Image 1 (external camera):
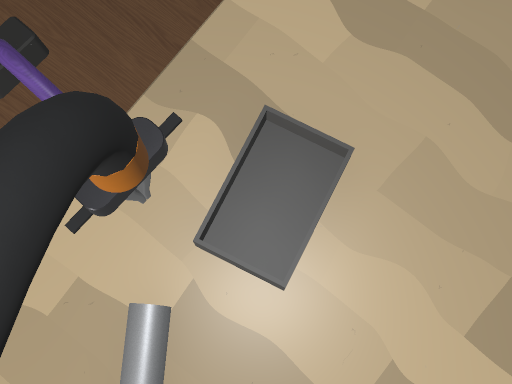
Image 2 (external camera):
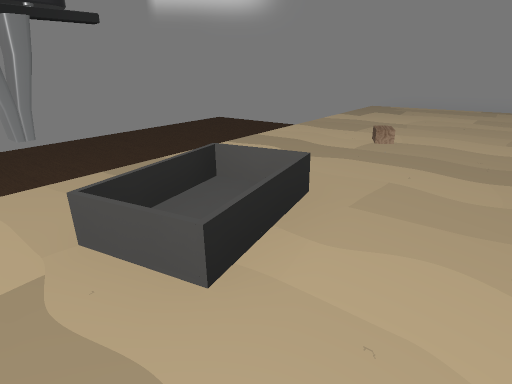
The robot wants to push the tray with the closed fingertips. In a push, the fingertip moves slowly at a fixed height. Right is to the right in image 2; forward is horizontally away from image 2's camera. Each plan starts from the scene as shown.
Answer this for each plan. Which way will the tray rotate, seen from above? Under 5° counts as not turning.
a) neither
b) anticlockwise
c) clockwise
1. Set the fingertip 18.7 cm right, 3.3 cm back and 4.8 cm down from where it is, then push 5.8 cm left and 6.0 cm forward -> b
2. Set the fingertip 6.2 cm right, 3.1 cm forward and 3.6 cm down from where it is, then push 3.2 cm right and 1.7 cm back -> a
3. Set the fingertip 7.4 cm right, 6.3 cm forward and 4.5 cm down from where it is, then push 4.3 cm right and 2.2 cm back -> c
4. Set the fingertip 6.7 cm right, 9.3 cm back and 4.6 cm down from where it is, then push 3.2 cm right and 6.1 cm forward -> a
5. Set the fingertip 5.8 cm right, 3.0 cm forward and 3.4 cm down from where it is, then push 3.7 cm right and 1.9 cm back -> a
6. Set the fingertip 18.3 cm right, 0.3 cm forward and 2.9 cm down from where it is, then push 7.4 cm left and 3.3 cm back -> c
